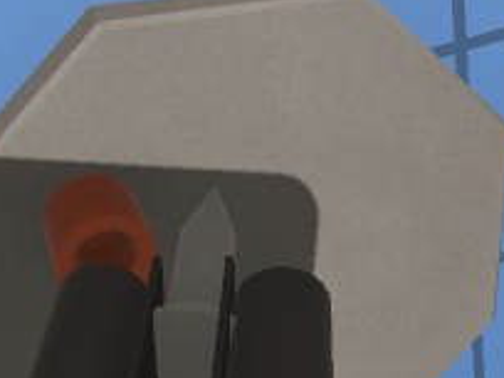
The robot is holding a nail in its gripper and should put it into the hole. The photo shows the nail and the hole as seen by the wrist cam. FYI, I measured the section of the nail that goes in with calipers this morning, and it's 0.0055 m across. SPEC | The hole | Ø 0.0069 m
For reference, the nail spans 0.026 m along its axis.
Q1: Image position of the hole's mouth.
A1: x=107, y=260
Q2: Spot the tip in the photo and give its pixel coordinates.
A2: x=214, y=191
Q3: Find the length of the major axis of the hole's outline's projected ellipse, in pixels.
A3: 64
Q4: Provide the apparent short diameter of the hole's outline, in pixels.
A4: 51
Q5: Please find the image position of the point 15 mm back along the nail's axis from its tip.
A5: x=201, y=281
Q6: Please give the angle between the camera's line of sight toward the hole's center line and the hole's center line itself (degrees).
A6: 34.1
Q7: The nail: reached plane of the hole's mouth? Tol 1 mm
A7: no
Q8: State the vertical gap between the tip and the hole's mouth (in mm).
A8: 6.2
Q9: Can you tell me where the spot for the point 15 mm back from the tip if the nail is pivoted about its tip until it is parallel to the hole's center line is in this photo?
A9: x=259, y=268
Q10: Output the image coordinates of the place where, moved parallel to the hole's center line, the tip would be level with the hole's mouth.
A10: x=199, y=164
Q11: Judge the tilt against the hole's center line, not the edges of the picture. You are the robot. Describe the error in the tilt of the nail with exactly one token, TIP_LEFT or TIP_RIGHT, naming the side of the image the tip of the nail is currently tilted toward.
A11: TIP_RIGHT
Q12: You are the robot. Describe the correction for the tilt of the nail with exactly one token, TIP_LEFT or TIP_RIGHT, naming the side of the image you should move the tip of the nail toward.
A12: TIP_LEFT
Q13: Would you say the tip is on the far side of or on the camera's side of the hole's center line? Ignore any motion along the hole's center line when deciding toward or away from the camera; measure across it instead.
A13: camera's side
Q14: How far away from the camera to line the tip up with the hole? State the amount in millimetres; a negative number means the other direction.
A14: 6.2
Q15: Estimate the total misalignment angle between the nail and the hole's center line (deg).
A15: 21.1
